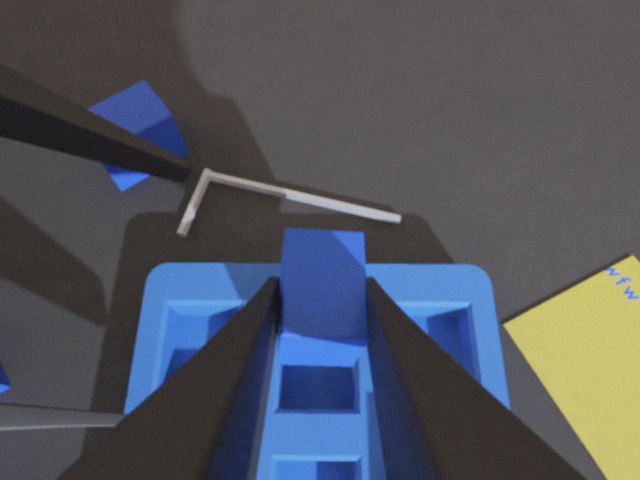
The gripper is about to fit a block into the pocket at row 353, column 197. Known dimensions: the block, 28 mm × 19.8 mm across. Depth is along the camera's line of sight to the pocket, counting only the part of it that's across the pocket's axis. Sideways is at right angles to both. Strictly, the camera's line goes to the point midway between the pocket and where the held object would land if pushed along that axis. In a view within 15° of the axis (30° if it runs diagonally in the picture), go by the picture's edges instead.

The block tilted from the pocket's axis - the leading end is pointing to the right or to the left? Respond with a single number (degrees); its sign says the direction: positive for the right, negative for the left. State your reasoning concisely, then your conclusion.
Leading end at (314, 315)
20 mm back along its center line: (323, 284)
If it were straight, that would be at (313, 291)
The difference has a component of 12.5 px to the right
At about 4.15 px/mm, that's 12.5 / 4.15 = 3.0 mm
Its back end leans asin(3.0 / 20) = 9° that way, so its leading end points to the left
So: -9
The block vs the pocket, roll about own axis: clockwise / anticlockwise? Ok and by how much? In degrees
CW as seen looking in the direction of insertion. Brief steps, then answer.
Across its leading end, its midline runs from (280, 314) to (348, 316)
Matched to the pocket, that would run from (280, 314) to (348, 317)
So it's rolled about 0°
So: 0°
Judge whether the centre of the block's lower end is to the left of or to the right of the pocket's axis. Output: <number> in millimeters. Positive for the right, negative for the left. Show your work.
Leading end at (314, 315), pocket at (197, 353)
Gap along the axis ≈ 9.4 mm
Pushed straight in, it lands at (315, 324)
Its miss has a component of 117.9 px to the right
Scale that way ≈ 3.53 px/mm
Offset = 117.9 / 3.53 = 33.4 mm
So: +33.4
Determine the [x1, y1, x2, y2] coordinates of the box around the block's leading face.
[278, 270, 350, 365]
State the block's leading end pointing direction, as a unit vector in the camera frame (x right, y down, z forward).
[-0.12, 0.50, 0.86]
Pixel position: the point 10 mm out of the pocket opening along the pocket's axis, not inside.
(189, 346)
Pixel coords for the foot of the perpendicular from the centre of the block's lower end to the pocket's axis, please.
(189, 346)
